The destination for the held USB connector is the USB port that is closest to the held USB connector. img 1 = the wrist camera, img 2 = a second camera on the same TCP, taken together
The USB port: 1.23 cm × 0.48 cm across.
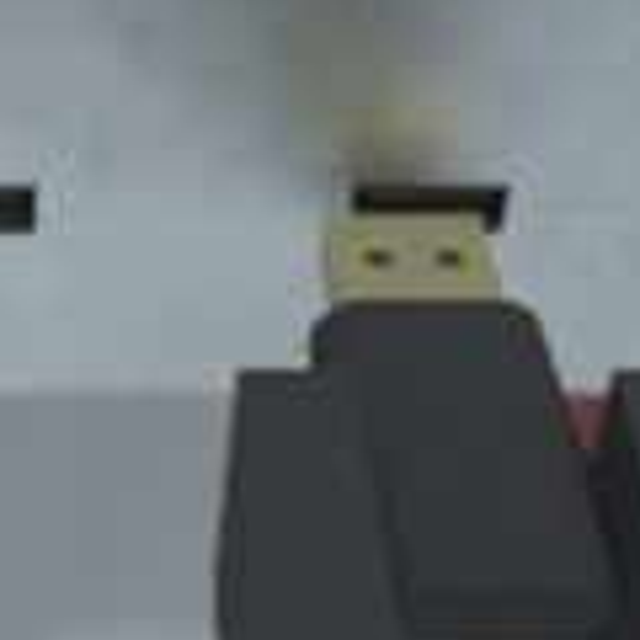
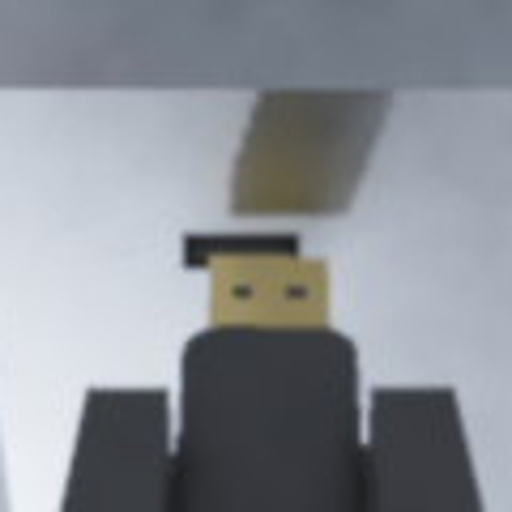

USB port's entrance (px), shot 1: [428, 209]
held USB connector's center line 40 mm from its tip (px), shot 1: [493, 603]
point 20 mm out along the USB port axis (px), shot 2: [239, 377]
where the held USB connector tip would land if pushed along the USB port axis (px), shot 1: [391, 209]

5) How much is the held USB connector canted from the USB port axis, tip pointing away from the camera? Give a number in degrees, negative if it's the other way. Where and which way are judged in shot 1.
2

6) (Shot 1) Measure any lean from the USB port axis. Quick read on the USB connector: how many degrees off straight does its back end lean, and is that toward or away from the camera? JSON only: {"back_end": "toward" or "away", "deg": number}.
{"back_end": "toward", "deg": 2}
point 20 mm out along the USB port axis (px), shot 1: [471, 377]
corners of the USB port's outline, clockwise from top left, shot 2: [180, 232], [300, 232], [299, 270], [181, 270]
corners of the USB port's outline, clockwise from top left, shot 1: [353, 184], [512, 184], [502, 233], [346, 233]

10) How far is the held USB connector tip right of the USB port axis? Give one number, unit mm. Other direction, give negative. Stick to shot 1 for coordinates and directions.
-2.8

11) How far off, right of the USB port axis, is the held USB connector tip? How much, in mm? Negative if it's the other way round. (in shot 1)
-2.8
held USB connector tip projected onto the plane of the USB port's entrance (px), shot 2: [268, 251]
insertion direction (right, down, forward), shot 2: [0.00, -0.71, 0.71]
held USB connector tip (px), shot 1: [398, 238]
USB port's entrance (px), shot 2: [240, 251]
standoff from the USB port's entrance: 3.7 mm
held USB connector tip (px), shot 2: [269, 273]

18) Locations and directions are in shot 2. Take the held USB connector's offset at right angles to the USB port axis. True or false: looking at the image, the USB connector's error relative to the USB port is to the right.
True
